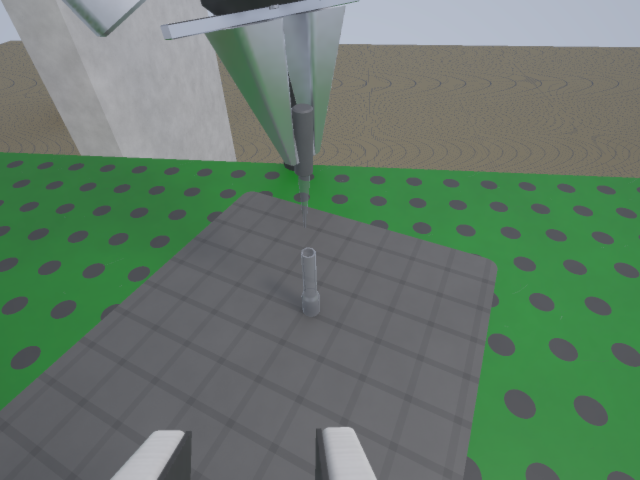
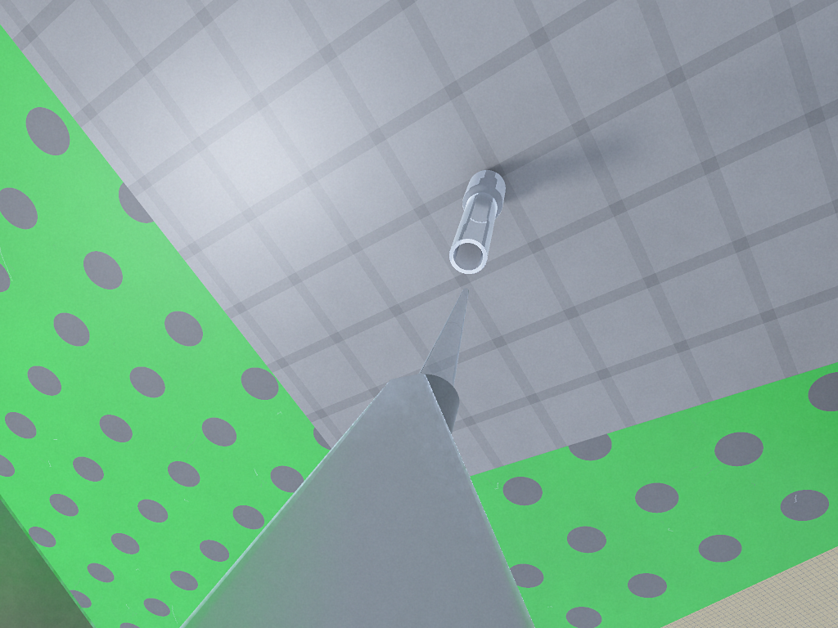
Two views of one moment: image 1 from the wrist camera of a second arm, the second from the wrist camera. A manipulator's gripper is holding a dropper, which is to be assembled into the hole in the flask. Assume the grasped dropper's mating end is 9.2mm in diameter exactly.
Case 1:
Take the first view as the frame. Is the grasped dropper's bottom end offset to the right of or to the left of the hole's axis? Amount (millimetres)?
left, 1.7 mm
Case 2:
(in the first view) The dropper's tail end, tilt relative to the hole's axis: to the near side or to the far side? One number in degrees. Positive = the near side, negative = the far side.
2
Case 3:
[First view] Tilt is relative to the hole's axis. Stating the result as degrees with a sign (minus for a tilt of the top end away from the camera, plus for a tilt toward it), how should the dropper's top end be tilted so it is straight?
-2°
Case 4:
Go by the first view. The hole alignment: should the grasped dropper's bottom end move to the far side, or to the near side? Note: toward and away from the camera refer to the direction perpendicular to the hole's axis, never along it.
near side
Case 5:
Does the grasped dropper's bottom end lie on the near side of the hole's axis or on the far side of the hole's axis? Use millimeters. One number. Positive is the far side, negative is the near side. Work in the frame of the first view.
1.5
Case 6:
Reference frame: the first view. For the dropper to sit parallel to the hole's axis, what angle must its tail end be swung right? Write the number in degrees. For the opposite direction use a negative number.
-1
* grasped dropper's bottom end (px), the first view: (305,227)
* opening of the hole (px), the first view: (308,252)
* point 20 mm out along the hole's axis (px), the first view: (307,234)
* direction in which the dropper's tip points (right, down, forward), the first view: [-0.01, 0.72, 0.69]
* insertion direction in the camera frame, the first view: [0.01, 0.74, 0.67]
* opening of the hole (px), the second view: (468,256)
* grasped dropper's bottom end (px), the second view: (465,290)
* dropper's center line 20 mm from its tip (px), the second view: (454,324)
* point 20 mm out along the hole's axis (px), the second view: (461,282)
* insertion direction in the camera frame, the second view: [0.18, -0.47, 0.86]
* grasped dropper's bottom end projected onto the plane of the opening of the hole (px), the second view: (474,255)
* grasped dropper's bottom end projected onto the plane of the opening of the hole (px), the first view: (306,251)
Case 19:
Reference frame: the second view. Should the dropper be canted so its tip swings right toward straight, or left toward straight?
Left
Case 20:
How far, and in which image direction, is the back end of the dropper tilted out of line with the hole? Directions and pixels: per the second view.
2° to the left
